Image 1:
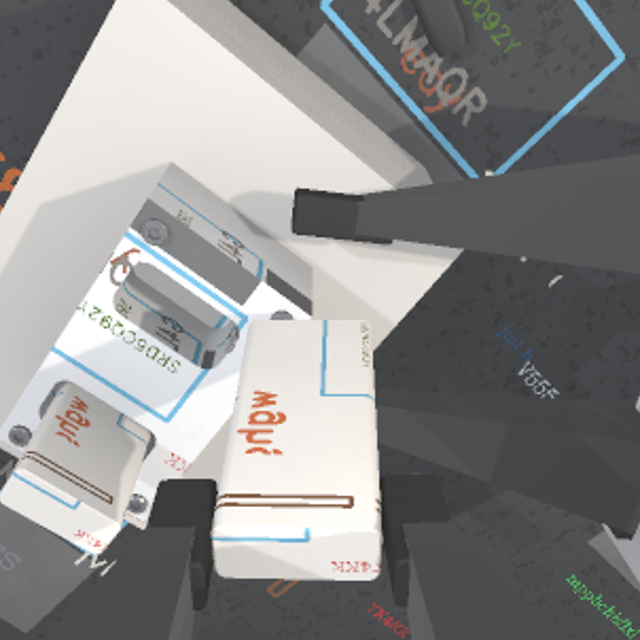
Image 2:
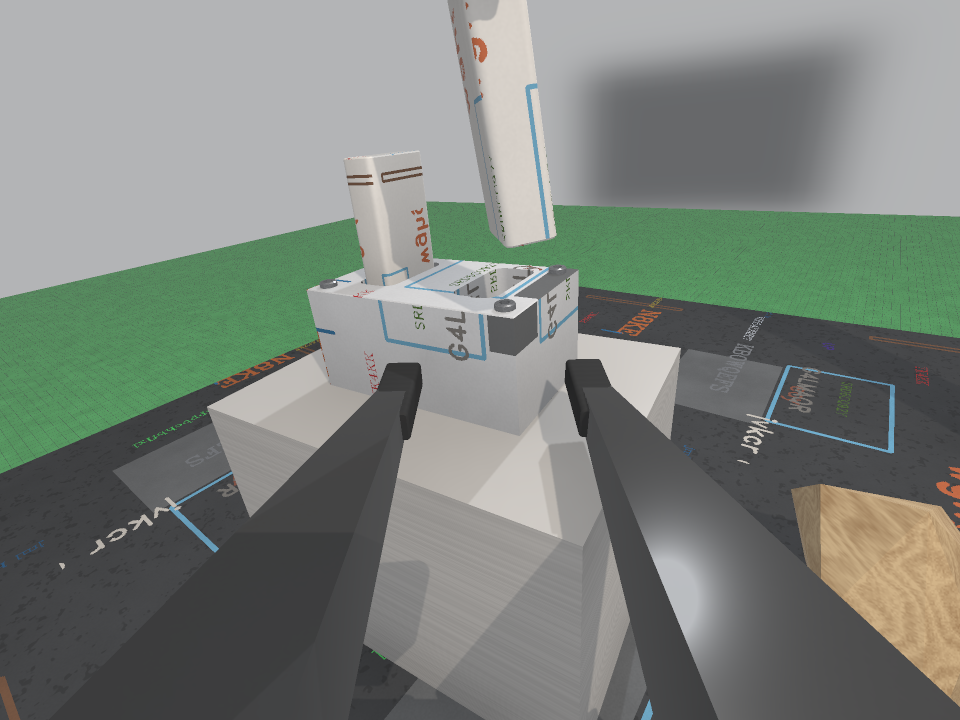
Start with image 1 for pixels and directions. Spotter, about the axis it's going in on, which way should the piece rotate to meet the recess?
Clockwise

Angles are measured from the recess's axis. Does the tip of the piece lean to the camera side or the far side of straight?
It leans to the camera side, by 7°.

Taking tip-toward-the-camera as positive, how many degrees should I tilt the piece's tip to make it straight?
-7 degrees

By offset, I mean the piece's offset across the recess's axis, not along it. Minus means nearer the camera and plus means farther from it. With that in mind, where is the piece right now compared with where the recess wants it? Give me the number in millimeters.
-9.9 mm

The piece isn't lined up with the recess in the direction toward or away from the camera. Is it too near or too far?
Too near

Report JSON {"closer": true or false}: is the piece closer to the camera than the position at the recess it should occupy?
{"closer": true}

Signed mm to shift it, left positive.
32.4 mm

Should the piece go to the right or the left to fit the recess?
It should go to the left.
